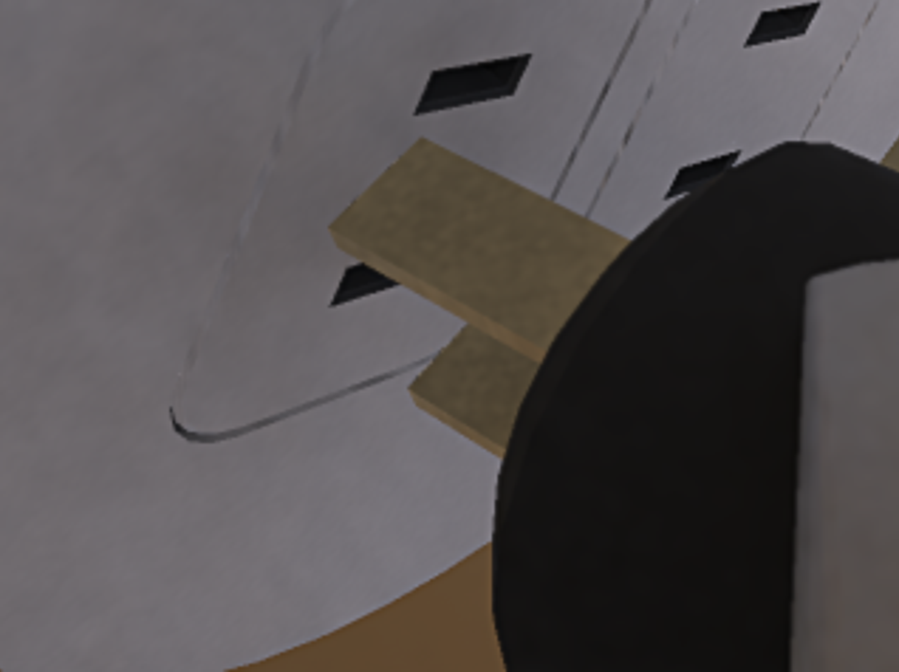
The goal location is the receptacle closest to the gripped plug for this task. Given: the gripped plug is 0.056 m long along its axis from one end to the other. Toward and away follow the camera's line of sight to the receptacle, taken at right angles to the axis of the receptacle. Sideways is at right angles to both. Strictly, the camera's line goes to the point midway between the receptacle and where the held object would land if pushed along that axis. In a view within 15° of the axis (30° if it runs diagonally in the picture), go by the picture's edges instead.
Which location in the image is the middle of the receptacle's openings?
(431, 180)
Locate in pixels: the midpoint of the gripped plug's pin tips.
(413, 273)
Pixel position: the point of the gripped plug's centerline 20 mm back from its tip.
(739, 456)
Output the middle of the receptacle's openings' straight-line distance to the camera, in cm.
8.9 cm
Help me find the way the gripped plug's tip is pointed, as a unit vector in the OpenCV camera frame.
[-0.78, -0.30, 0.55]
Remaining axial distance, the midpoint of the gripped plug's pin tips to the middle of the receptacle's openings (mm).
4.8 mm
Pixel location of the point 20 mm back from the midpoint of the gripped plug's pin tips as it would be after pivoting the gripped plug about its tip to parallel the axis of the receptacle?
(701, 560)
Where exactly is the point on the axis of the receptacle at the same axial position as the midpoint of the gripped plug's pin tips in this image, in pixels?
(490, 237)
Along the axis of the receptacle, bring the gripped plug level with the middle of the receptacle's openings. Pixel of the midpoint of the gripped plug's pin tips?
(353, 212)
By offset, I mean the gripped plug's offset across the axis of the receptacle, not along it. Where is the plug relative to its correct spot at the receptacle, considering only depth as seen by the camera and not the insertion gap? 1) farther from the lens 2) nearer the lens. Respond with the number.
2
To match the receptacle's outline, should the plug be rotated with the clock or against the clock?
with
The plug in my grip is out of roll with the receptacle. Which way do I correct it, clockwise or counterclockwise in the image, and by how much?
Clockwise, by 34.8°.
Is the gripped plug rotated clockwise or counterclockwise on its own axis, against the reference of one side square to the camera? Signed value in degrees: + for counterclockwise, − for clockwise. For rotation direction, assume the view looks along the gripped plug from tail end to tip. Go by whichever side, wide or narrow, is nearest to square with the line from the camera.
-23.2
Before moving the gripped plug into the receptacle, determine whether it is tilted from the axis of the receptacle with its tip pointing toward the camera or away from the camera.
away
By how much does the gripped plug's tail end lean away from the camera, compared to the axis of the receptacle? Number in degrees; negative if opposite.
-11.2
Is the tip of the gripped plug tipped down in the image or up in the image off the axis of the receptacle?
down
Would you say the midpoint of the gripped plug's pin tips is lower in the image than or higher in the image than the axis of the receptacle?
lower
